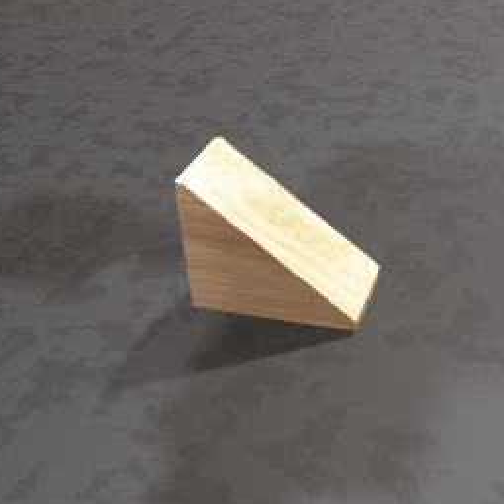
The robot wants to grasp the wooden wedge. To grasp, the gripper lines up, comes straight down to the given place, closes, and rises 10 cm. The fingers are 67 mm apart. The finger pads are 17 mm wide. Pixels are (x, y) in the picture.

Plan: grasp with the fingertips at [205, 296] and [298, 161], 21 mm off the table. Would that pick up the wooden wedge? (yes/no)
yes
